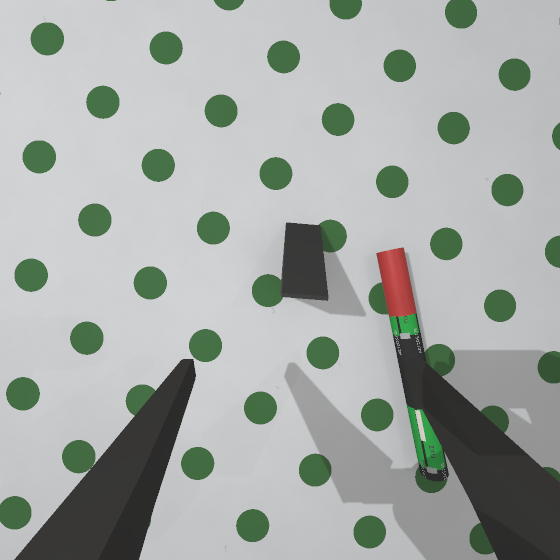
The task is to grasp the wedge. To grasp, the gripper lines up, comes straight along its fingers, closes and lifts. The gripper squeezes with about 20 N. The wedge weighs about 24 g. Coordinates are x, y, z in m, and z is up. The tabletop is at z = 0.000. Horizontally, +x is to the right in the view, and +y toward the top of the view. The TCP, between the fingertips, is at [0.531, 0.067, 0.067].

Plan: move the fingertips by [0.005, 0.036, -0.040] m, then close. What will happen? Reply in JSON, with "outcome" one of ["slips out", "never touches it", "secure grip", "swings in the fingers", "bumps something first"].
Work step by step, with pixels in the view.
Open fingertips: [224, 278] and [381, 277]
Their height above the table: 0.027 m
Way in: clear.
The fingers overlap it by 0.024 m from their tips.
Width at the pads: 0.022 m
Once gripped, the pads press on it head-on.
Weight: about 24 g
Center of mass: [301, 268]
The pads can hold that.
Answer: {"outcome": "secure grip"}
